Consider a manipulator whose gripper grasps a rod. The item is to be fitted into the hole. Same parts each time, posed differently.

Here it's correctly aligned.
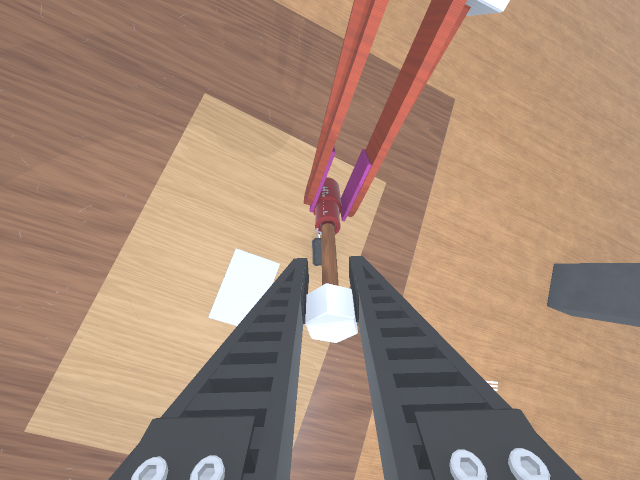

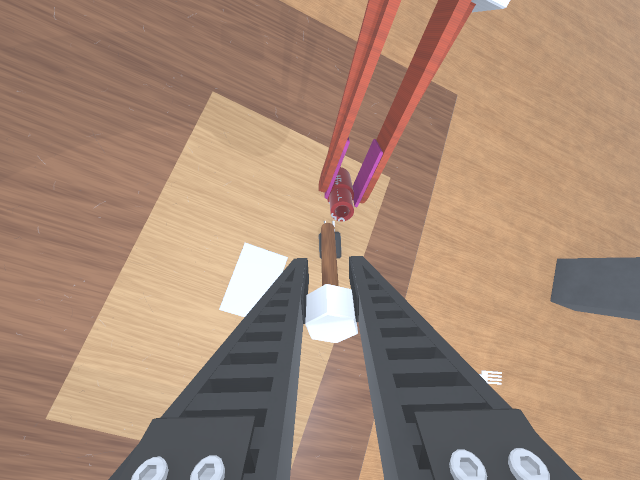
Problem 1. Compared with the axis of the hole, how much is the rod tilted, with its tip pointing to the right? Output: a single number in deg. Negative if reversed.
0

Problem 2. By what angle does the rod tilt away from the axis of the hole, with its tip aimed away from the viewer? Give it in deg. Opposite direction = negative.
-1
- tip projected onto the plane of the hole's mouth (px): [327, 212]
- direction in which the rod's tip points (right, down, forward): [-0.01, -0.64, 0.77]

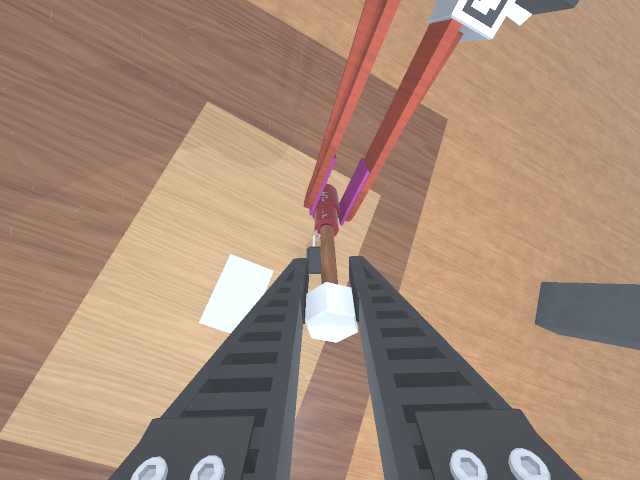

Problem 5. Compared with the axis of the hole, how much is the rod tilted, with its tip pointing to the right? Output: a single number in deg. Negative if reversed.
-1

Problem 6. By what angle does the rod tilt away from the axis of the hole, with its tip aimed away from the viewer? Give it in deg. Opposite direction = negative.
-1

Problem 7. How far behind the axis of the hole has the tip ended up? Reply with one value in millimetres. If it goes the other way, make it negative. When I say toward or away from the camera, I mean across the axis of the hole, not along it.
-3.0
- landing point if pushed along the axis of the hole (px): [326, 224]
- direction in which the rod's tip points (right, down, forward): [-0.02, -0.61, 0.80]

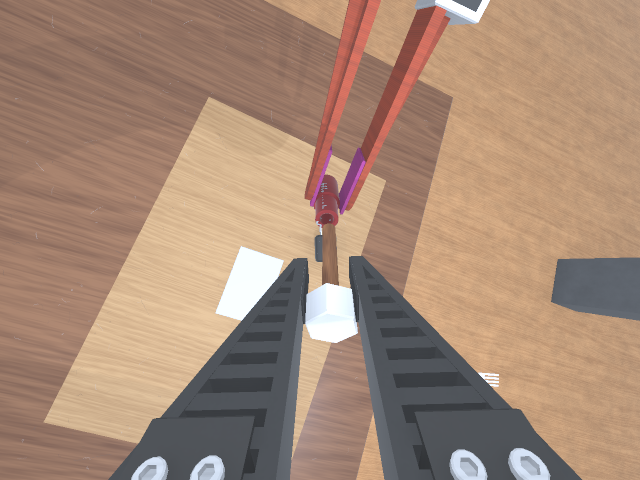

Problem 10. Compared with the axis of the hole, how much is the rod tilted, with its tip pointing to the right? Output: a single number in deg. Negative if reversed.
1

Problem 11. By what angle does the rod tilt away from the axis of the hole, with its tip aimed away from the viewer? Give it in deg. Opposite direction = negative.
0

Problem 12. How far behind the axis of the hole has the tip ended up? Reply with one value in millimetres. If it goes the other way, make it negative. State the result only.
-3.5
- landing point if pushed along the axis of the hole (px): [328, 214]
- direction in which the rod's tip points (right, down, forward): [0.00, -0.63, 0.78]

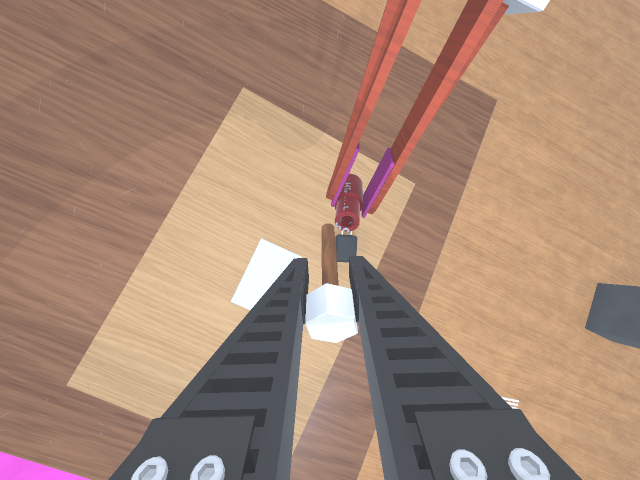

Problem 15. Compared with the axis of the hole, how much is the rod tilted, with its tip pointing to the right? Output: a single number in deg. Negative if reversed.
-7

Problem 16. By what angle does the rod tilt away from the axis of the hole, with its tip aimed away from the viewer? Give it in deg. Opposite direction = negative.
1

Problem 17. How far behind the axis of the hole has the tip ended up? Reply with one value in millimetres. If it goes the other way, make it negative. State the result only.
0.5
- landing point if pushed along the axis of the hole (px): [328, 221]
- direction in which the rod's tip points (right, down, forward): [-0.01, -0.63, 0.78]

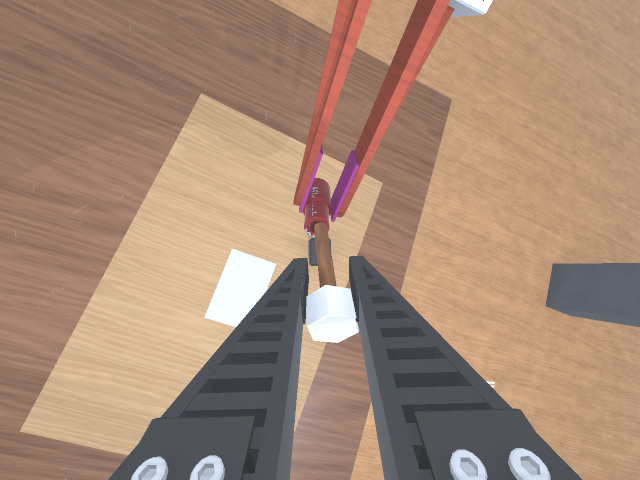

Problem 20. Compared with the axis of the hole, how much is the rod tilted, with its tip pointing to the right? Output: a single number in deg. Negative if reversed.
-4

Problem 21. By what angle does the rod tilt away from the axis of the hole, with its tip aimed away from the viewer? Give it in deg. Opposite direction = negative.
-2

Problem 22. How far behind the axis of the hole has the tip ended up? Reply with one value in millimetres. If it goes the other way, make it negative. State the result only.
-1.2
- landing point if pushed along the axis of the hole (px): [320, 226]
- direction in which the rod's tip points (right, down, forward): [-0.09, -0.65, 0.76]

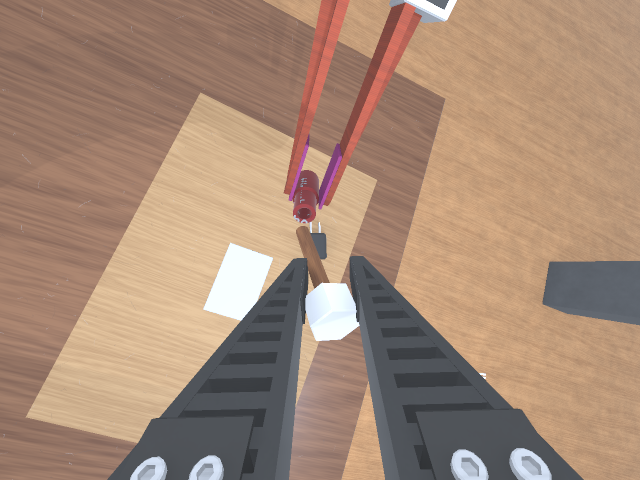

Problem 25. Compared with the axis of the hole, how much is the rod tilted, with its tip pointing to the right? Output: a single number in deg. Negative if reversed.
-15

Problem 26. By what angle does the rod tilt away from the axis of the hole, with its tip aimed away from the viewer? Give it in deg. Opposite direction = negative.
3

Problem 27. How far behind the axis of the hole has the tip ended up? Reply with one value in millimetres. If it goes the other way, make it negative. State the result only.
-1.3
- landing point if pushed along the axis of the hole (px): [303, 212]
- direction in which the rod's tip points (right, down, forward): [-0.27, -0.59, 0.76]

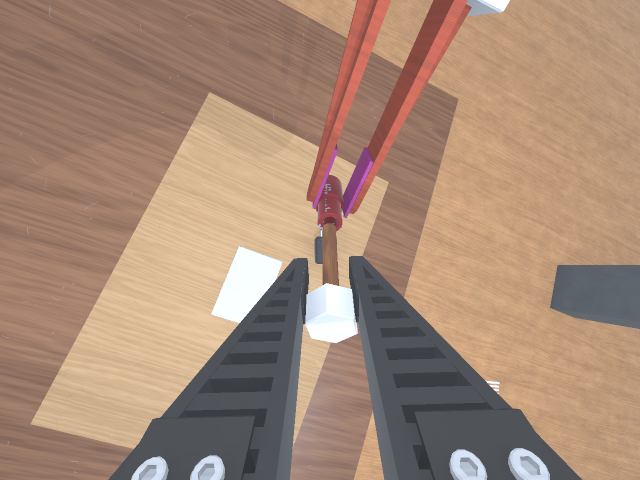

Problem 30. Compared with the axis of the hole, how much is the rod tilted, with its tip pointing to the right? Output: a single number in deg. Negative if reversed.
0

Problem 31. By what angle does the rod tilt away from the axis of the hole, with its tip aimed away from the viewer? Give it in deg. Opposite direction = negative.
0

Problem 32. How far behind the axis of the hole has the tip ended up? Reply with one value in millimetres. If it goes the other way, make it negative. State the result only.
0.0
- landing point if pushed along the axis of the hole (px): [329, 223]
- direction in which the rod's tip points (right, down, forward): [0.00, -0.63, 0.78]
